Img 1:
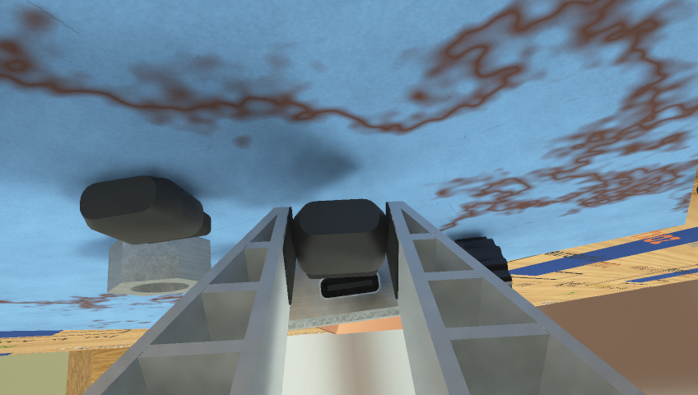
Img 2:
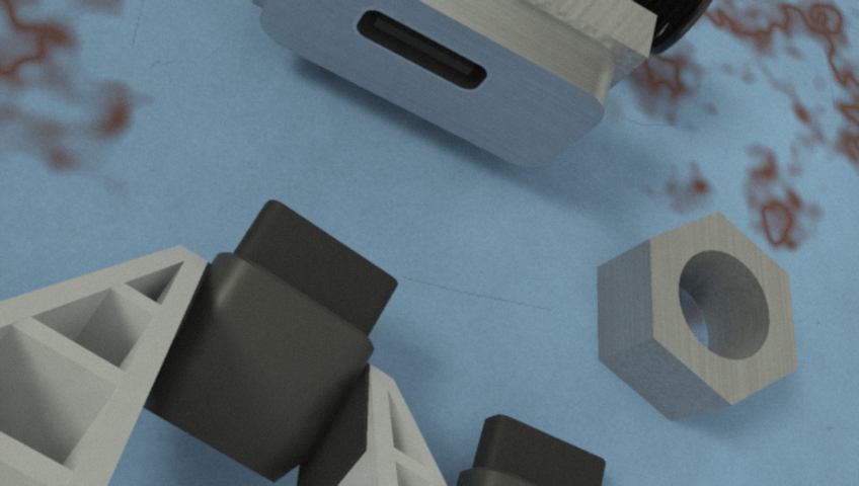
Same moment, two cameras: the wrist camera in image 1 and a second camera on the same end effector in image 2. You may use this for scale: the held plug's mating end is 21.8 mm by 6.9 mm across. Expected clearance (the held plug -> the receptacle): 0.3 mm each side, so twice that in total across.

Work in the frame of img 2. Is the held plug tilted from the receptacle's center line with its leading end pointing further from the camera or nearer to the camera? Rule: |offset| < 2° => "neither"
Nearer

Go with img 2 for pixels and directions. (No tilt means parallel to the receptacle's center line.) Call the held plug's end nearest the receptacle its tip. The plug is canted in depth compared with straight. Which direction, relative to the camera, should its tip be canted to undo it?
Away from the camera

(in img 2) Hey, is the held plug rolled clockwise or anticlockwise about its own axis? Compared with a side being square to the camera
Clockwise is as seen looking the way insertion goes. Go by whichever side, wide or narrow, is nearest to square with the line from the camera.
Clockwise

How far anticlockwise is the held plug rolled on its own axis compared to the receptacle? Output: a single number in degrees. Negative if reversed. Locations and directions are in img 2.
-2.7

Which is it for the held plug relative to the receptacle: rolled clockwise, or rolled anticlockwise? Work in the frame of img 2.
Clockwise

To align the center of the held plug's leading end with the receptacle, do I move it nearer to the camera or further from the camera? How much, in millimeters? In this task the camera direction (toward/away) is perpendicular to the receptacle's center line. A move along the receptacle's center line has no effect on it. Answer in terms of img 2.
0.5 mm further

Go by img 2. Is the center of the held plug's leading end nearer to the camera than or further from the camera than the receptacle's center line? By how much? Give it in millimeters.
0.5 mm nearer

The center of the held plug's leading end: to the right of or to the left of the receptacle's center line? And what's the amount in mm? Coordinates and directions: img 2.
2.9 mm left

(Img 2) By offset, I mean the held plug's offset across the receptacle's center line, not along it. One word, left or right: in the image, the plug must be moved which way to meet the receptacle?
right

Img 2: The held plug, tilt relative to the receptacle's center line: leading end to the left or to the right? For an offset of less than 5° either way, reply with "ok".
Right

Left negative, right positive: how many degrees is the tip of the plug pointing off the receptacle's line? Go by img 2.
11.1°
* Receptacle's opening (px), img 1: (349, 285)
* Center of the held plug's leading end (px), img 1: (341, 267)
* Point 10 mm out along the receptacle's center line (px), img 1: (345, 281)
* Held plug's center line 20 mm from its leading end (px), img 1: (340, 238)
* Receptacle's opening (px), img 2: (422, 51)
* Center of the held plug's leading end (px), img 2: (332, 243)
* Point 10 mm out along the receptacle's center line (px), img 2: (405, 99)
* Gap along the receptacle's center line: 37.9 mm
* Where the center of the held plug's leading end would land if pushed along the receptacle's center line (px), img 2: (406, 43)
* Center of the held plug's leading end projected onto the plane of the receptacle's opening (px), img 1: (356, 283)

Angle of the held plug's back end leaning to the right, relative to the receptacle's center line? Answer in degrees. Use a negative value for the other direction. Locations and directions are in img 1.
7.3

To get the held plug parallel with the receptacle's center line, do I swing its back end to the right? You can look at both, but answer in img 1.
No

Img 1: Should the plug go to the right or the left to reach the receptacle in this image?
The left

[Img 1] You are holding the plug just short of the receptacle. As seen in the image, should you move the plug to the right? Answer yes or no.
No
